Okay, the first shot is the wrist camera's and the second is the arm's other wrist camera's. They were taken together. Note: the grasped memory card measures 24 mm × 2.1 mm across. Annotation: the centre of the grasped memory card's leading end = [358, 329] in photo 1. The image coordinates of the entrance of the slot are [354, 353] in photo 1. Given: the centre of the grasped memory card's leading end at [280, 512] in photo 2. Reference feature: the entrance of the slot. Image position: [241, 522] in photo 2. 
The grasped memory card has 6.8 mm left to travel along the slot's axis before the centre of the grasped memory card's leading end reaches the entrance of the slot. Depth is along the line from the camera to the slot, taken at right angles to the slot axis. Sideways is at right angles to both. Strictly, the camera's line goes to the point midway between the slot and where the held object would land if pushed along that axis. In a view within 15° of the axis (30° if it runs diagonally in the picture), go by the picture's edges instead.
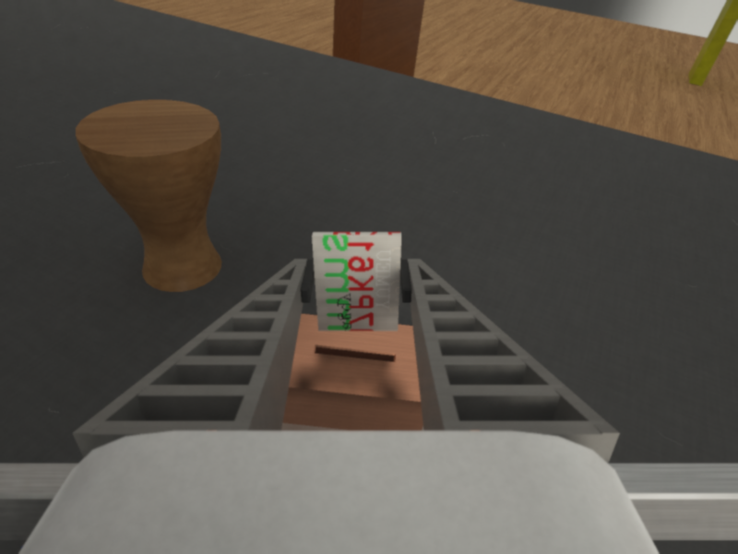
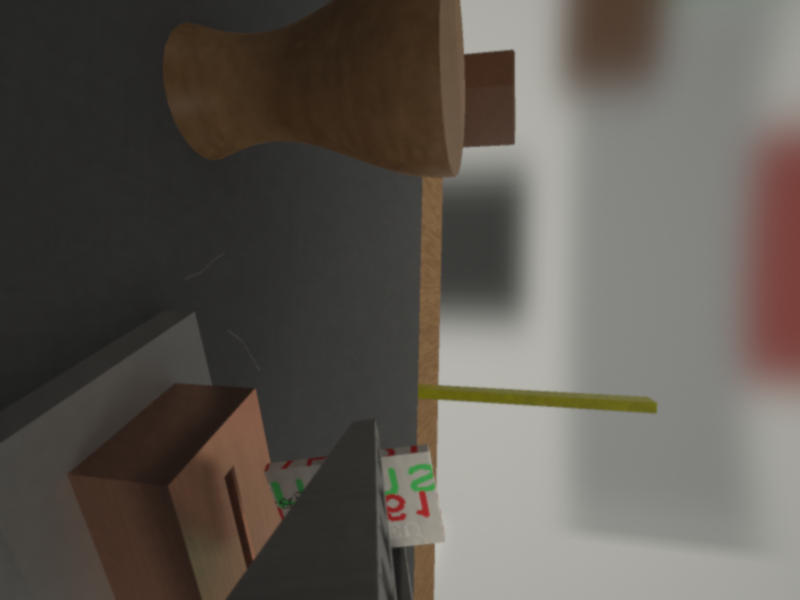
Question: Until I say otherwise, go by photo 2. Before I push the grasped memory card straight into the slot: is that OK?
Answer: Not yet. Swing the grasped memory card's back end 12° toward the bottom of the picture and 3° to the near side, pivoting on its leading end. Turn it 4° clockwise, as seen from its back end. Shift the grasped memory card 2.6 mm toward the bottom of the picture and 2.7 mm to the near side. Then guide it straight in.
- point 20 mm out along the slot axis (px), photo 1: [359, 307]
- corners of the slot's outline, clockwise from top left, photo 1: [315, 345], [394, 354], [394, 361], [314, 352]
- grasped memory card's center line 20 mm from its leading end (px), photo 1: [357, 272]
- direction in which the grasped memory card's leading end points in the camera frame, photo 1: [0.00, 0.87, 0.50]
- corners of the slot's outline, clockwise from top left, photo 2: [232, 468], [254, 561], [248, 572], [225, 477]
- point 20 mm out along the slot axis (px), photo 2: [336, 534]
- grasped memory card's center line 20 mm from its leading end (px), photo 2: [377, 501]
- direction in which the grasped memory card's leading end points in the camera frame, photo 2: [-0.99, 0.14, 0.09]
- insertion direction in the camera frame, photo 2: [-0.97, -0.02, 0.23]
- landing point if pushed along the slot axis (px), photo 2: [250, 508]
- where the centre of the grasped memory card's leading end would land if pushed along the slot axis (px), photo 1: [356, 344]
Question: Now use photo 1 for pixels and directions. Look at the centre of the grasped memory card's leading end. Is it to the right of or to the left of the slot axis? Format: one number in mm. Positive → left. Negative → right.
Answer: -0.3
